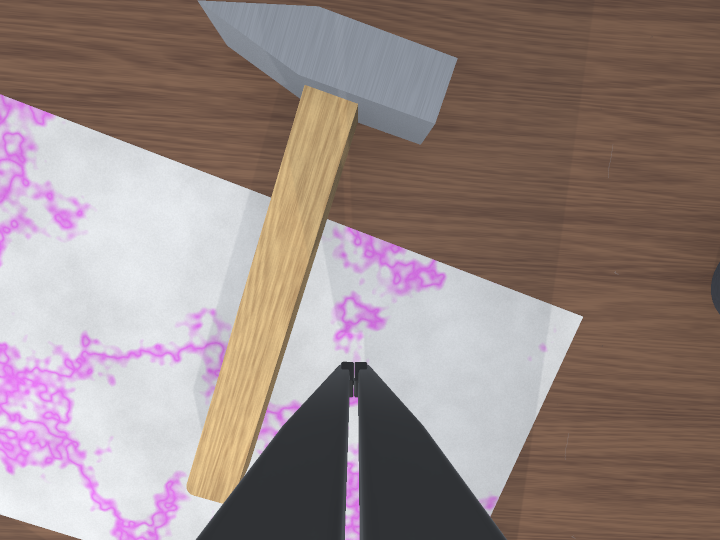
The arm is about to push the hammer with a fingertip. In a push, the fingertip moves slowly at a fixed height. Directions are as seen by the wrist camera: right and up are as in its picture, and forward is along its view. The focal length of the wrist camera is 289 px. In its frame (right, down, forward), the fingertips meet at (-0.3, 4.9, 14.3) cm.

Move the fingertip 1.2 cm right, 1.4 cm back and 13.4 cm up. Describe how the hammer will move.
It slides, and turns counterclockwise by about 20° (seen from above).

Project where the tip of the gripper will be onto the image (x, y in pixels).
(379, 80)

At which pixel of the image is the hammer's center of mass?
(339, 103)

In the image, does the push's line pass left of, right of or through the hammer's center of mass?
Right of it
